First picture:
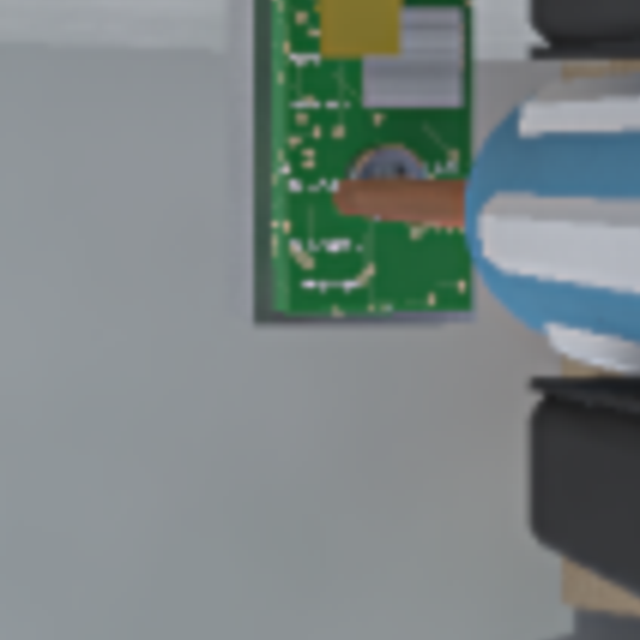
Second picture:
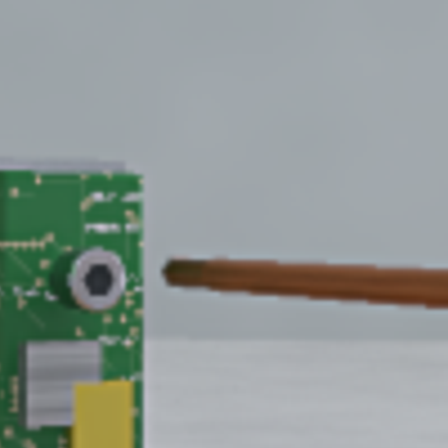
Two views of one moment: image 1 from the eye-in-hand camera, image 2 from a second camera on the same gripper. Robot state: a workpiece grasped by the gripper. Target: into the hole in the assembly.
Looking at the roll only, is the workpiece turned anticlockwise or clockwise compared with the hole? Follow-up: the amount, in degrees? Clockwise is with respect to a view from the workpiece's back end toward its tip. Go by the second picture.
Can't tell exactly from this view: probably between 11° clockwise and 26° anticlockwise. A closer look or another angle would help.

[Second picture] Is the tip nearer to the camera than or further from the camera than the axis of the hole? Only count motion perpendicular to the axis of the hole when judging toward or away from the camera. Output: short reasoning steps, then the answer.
Tip at [174, 272], hole at [99, 280]
Gap along the axis ≈ 8.5 mm
Pushed straight in, it lands at [139, 271]
Its miss has a component of 40.0 px further from the camera
Scale that way ≈ 7.05 px/mm
Offset = 40.0 / 7.05 = 5.7 mm
=> Further

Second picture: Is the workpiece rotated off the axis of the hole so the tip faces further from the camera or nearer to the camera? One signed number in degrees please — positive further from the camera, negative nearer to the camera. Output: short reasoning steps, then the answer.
Tip at [174, 272]
50 mm back along its center line: [416, 287]
If it were straight, that would be at [430, 279]
The difference has a component of 12.9 px nearer to the camera
At about 7.81 px/mm, that's 12.9 / 7.81 = 1.7 mm
Its back end leans asin(1.7 / 50) = 2° that way, so its tip points further from the camera
=> 2
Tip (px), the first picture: [351, 196]
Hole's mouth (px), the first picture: [391, 183]
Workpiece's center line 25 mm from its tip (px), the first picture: [414, 200]
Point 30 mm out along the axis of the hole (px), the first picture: [460, 192]
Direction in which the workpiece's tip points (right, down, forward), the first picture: [-0.16, 0.01, 0.99]
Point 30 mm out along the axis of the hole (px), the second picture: [229, 284]
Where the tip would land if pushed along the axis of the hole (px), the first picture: [335, 194]
